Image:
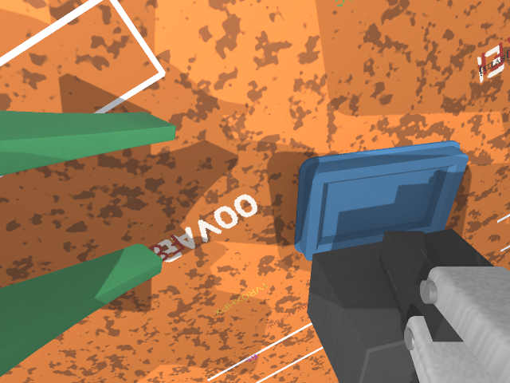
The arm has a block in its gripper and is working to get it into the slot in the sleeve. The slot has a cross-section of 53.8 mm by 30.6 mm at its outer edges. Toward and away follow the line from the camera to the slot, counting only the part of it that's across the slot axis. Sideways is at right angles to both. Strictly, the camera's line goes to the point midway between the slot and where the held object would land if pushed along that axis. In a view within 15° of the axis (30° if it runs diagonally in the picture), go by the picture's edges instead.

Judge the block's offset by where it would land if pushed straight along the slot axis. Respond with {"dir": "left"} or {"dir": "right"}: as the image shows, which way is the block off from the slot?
{"dir": "left"}
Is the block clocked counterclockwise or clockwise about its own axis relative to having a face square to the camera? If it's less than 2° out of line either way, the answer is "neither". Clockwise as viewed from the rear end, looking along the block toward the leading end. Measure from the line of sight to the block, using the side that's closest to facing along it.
clockwise
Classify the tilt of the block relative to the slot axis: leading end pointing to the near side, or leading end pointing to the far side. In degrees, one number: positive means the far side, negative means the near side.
+0.3
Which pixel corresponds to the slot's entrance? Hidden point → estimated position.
(384, 209)
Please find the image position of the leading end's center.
(377, 269)
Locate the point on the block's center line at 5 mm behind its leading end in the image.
(385, 280)
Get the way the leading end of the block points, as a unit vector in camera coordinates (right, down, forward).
[-0.25, -0.52, 0.82]
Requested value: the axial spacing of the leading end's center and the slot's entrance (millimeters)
28.8
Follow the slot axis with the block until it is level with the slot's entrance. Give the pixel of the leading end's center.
(341, 220)
